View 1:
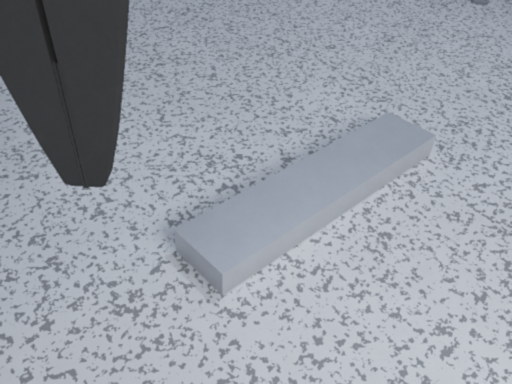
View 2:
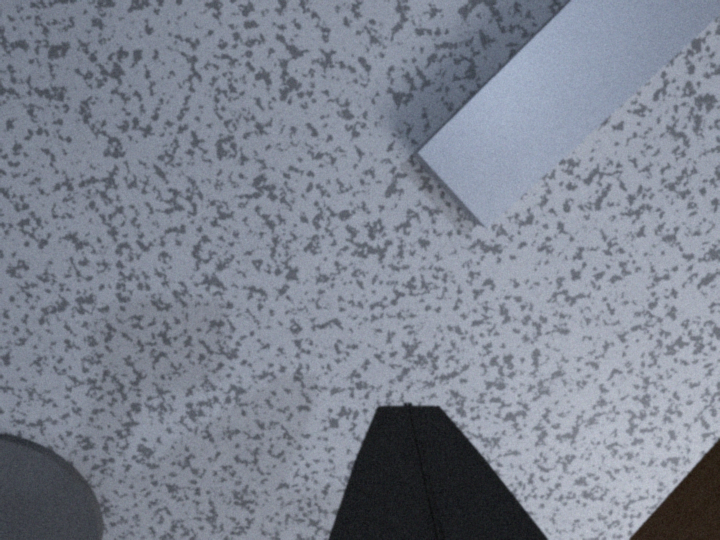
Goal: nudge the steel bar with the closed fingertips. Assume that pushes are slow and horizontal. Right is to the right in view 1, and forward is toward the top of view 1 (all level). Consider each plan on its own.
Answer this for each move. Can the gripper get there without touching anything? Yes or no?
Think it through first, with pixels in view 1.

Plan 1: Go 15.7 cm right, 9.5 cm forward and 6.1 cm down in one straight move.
Path of the gripper's tip: (89, 180) to (440, 168)
Height above the table: 9.3 cm to 3.2 cm
Nothing is in the way.
Answer: Yes

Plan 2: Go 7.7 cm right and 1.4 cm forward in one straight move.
Path of the gripper's tip: (89, 180) to (329, 161)
Height above the table: 9.3 cm to 9.3 cm
Nothing is in the way.
Answer: Yes
